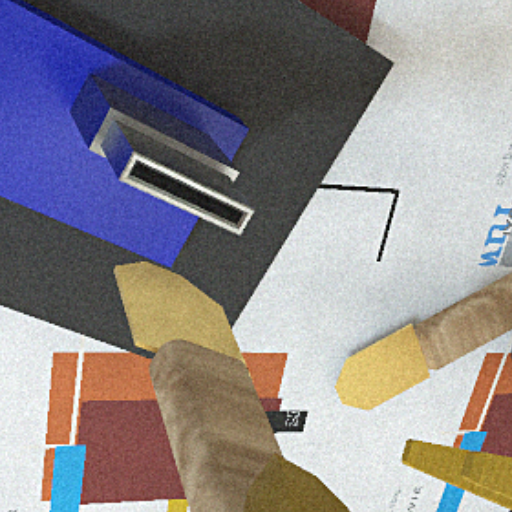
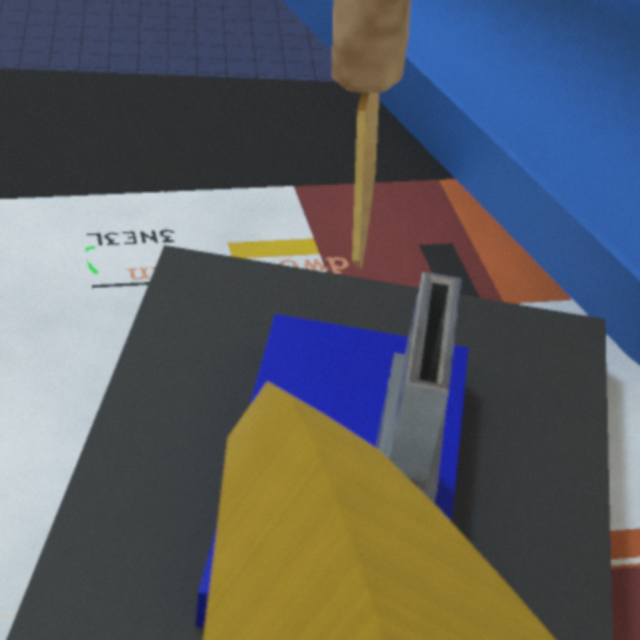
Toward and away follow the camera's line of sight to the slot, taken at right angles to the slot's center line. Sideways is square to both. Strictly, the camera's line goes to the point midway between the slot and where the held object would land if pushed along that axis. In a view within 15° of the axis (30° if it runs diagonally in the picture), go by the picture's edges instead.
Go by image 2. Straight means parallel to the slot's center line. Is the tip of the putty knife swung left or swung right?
It's swung right.
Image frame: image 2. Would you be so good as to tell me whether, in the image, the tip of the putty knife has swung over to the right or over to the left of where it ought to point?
It has swung 6° over to the right.
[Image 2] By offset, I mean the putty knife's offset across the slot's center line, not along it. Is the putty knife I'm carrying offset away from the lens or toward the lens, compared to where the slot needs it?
It's offset away from the lens.
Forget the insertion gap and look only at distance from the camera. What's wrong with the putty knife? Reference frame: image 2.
Too far from the camera.
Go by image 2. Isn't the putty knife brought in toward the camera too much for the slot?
No
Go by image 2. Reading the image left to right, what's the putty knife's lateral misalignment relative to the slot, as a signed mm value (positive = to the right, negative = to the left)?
-14.8 mm
